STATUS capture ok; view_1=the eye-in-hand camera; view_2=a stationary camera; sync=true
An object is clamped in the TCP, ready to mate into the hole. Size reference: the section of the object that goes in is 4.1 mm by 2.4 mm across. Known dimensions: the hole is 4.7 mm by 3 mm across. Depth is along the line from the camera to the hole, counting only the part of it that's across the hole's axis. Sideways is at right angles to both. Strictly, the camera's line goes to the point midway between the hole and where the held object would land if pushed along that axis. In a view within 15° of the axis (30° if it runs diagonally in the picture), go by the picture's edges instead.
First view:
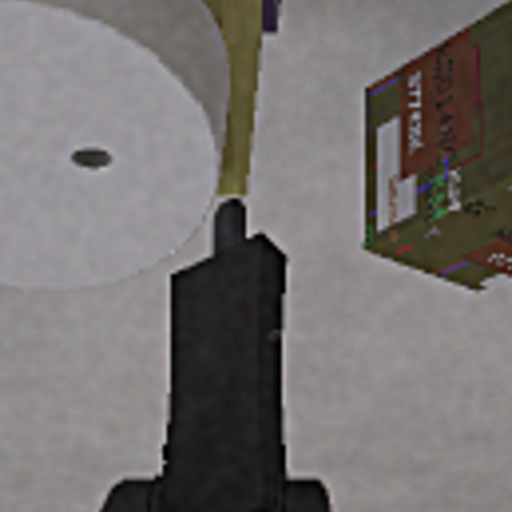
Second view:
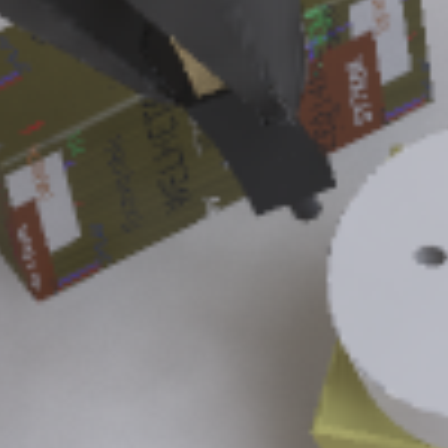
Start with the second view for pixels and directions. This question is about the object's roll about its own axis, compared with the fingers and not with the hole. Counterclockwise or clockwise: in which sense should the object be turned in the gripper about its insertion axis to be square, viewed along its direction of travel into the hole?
Clockwise
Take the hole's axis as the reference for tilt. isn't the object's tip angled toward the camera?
yes
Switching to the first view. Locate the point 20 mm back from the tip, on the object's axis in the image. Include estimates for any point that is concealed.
(226, 346)
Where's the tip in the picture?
(229, 205)
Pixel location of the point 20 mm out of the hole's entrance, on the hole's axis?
(64, 292)
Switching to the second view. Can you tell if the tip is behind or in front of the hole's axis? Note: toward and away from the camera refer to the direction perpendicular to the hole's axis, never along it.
Behind
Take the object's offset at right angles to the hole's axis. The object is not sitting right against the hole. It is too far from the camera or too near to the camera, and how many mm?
Too far from the camera, by 10.2 mm.
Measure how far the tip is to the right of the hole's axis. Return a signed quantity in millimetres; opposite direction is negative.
-12.5
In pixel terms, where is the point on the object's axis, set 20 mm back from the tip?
(270, 152)
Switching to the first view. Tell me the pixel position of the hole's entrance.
(92, 159)
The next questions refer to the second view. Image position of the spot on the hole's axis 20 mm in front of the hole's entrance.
(403, 197)
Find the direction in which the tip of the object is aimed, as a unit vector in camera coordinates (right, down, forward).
[0.20, 0.37, 0.91]
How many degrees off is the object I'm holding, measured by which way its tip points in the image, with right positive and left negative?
2.7°
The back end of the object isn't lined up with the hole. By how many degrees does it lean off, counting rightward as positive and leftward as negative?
-2.7°
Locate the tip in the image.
(310, 214)
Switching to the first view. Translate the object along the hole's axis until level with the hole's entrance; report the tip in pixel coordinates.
(234, 160)
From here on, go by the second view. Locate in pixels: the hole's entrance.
(429, 255)
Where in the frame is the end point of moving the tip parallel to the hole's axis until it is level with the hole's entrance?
(320, 235)
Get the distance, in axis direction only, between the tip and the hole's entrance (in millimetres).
7.1
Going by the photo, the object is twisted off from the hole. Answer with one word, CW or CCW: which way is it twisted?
CCW
